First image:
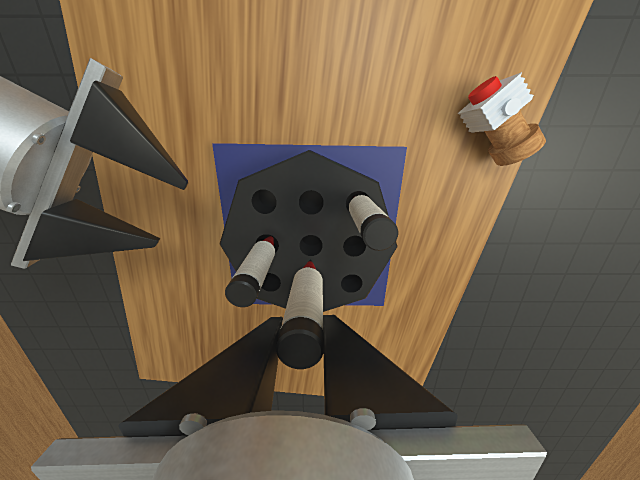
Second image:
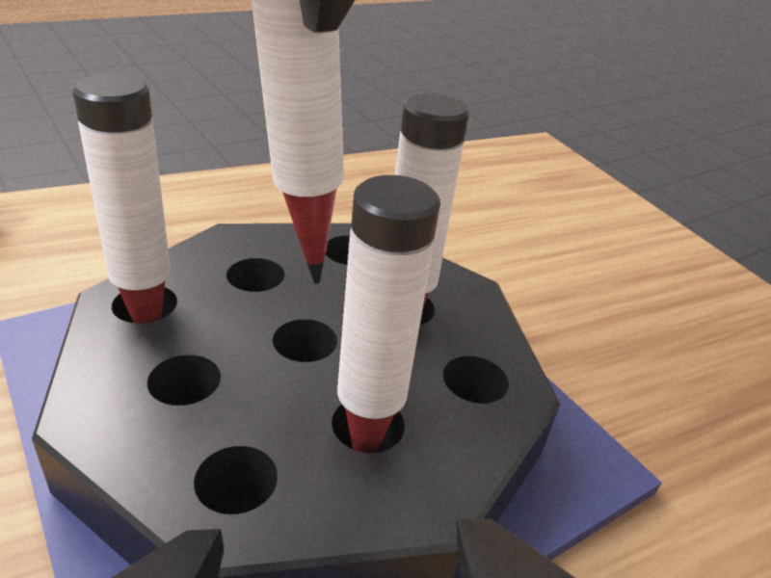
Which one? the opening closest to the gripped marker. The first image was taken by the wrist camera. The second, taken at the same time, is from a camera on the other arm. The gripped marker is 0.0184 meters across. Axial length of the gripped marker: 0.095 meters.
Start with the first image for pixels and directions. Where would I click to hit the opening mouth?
(311, 245)

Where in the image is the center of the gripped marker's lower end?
(310, 260)

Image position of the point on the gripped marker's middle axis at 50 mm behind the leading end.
(306, 292)

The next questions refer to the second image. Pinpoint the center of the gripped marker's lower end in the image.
(316, 281)

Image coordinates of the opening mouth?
(305, 339)

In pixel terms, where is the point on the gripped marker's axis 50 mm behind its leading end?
(304, 126)

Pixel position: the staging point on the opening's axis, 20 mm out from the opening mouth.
(307, 289)

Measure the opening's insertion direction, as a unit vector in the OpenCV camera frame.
[-0.10, 0.79, 0.60]

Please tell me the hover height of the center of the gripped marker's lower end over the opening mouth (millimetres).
21 mm

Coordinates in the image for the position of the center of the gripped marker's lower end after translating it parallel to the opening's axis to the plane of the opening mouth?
(314, 336)

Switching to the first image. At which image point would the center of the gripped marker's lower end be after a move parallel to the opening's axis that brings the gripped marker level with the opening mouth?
(311, 249)

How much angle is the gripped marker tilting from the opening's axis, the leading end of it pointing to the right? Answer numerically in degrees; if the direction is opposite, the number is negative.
1

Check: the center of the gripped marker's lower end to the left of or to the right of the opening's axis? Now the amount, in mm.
0 mm

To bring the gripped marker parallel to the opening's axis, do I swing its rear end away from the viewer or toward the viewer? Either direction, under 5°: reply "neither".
Away

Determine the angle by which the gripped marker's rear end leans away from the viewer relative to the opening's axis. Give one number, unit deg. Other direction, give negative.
-6

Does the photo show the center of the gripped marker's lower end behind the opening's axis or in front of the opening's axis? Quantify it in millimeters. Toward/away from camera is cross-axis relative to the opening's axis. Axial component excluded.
Behind, 3 mm

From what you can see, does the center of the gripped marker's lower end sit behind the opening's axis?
Yes
